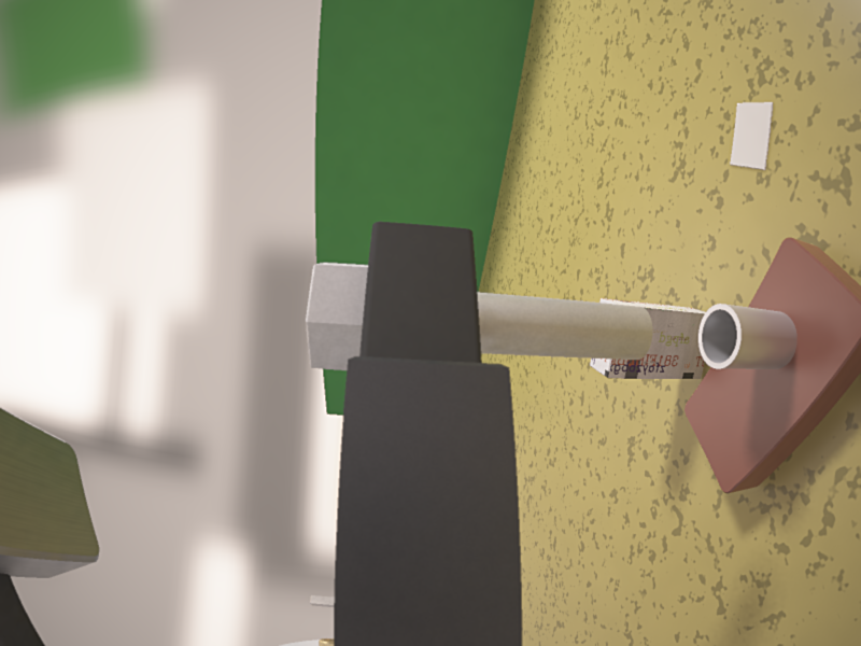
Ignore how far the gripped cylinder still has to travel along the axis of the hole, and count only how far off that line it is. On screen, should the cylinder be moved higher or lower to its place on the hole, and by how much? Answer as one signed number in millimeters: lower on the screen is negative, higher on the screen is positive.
+0.7 mm
